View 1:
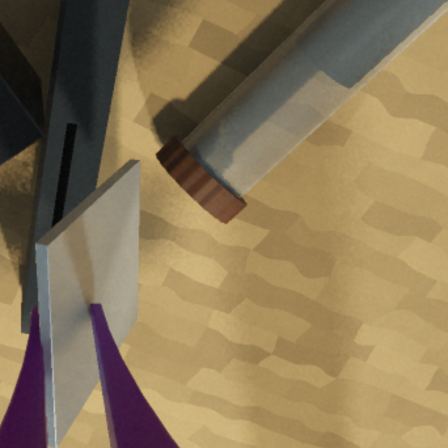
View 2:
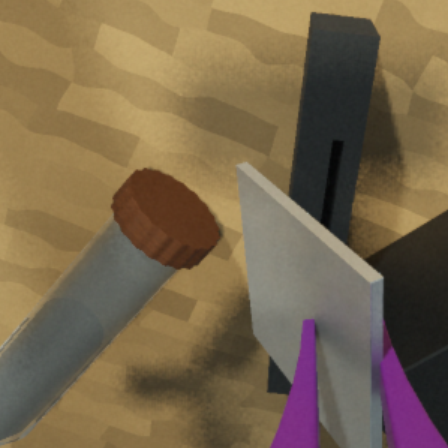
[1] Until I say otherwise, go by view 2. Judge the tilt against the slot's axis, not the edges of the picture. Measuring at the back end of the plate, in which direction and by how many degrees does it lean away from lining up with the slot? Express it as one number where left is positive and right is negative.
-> -29°
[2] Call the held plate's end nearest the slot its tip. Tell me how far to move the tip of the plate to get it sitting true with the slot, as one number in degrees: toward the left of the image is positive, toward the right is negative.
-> -29°
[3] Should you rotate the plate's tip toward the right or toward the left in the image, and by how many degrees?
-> Toward the right, 29°
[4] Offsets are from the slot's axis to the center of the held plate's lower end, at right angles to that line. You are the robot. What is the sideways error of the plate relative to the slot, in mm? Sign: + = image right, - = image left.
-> -20.9 mm
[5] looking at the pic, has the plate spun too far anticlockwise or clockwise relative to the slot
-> anticlockwise
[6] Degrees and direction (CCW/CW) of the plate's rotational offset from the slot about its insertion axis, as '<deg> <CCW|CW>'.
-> 10 CCW
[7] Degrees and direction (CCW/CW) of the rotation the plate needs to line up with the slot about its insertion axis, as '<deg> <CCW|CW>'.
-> 10 CW
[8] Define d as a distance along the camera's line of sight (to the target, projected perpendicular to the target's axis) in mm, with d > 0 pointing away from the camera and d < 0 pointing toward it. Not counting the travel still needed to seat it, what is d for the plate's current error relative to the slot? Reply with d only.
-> -2.9
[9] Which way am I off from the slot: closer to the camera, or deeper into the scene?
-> Closer to the camera.
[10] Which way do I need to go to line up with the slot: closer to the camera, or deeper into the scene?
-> Deeper into the scene.
